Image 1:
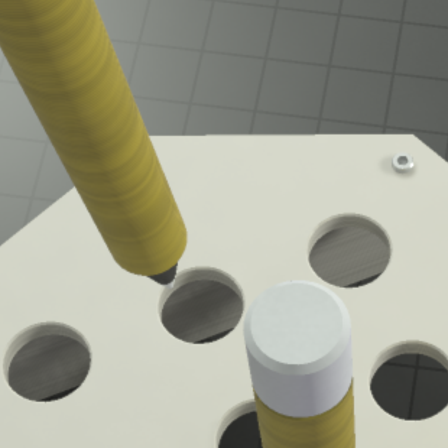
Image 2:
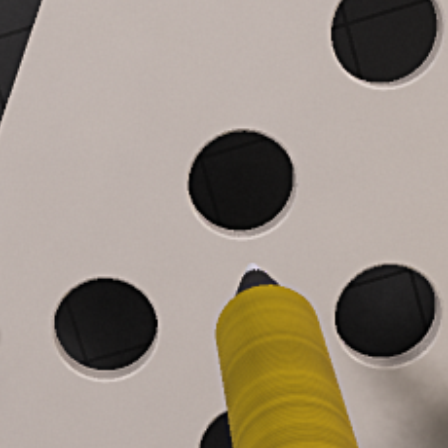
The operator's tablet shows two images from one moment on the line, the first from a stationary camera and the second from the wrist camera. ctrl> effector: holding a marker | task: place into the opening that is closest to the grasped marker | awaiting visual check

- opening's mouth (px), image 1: (200, 305)
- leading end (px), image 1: (169, 285)
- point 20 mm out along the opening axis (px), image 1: (189, 253)
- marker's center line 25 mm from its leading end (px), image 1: (144, 231)
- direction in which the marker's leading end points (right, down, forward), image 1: [0.01, 0.29, 0.96]
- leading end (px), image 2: (251, 267)
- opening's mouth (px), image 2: (242, 185)
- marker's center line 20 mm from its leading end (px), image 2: (266, 327)
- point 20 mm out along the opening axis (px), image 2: (253, 213)
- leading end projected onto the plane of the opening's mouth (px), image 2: (241, 233)
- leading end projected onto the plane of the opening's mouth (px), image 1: (182, 336)
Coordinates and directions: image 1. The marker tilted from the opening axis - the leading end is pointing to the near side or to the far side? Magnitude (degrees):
7° to the far side
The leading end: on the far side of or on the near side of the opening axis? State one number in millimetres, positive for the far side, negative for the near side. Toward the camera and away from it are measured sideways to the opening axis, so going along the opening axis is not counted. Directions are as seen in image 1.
-6.0
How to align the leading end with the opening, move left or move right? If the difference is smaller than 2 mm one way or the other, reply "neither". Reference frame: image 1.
right
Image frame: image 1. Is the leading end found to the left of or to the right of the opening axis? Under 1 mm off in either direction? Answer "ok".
left
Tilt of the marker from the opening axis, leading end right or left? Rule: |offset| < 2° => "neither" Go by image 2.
neither
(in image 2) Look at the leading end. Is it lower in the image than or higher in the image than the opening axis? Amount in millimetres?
7.8 mm lower
